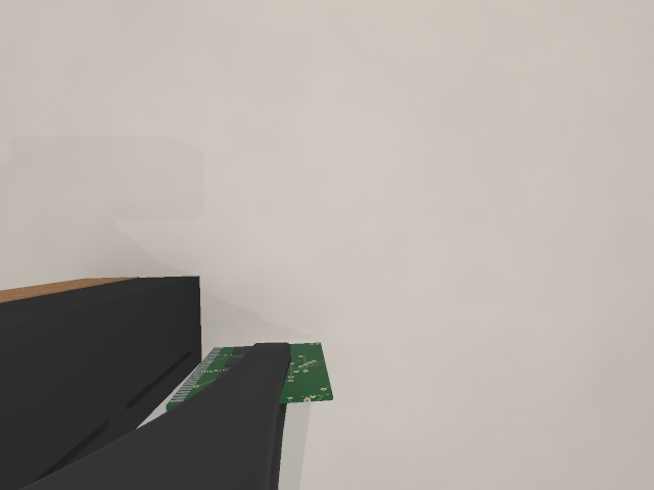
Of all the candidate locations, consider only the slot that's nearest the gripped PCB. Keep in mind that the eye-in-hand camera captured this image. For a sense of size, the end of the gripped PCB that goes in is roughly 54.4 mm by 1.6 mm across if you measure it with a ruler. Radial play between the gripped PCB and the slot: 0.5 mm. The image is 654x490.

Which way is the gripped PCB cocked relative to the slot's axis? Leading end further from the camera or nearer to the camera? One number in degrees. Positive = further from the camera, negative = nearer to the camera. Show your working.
If it were straight, the gripped PCB would be seen about 72° from end-on
It's seen about 74° from end-on
Its back end leans 74 - 72 = 2° further from the camera, so its leading end points nearer to the camera
Final answer: -2

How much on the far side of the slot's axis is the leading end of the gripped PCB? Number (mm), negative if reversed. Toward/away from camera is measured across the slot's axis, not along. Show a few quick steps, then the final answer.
Leading end at (194, 372), slot at (168, 372)
Gap along the axis ≈ 9.6 mm
Pushed straight in, it lands at (166, 373)
Its miss has a component of 1.3 px nearer to the camera
Scale that way ≈ 1.15 px/mm
Offset = 1.3 / 1.15 = 1.1 mm
Final answer: -1.1
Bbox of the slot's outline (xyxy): [126, 346, 195, 412]
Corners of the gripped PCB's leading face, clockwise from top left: (212, 348), (212, 352), (166, 409), (166, 403)
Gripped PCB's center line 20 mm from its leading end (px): (252, 369)
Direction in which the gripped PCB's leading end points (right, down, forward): [-1.00, 0.03, -0.08]
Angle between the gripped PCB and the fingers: 95°
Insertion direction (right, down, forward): [-1.00, 0.03, -0.03]
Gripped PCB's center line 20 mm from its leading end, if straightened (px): (252, 370)
